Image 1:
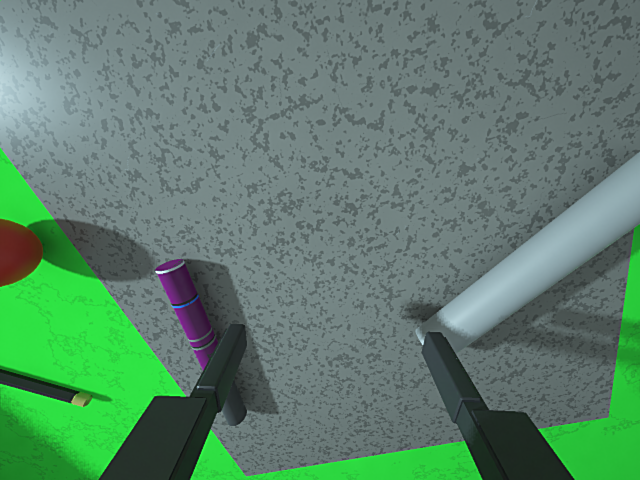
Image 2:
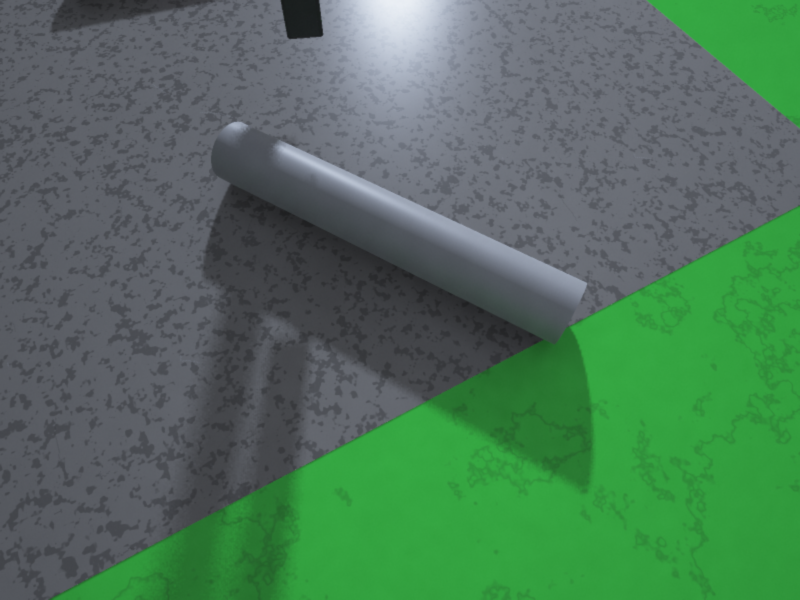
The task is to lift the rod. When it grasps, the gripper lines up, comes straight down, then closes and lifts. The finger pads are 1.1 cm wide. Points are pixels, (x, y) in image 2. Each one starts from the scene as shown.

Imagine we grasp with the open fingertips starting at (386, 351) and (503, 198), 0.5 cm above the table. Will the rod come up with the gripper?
Yes

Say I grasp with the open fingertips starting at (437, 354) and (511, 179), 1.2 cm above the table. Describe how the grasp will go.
It's held firmly, and lifts cleanly.

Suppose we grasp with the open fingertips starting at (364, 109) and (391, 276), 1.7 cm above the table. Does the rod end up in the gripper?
No

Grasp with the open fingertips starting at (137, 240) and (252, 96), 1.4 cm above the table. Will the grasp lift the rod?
No

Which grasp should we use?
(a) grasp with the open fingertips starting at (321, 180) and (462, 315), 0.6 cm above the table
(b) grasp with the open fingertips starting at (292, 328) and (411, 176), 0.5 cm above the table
(b)

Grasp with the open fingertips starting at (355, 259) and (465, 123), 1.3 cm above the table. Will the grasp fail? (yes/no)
no

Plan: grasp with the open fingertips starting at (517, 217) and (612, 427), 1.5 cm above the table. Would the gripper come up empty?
Yes

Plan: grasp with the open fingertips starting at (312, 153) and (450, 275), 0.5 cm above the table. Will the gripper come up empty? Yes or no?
Yes

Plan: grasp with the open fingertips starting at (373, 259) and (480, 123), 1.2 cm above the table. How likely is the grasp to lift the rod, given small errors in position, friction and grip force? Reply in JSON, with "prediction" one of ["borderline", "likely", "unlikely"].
{"prediction": "likely"}

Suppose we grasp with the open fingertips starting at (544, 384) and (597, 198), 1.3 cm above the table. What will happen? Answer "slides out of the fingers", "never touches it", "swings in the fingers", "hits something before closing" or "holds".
holds
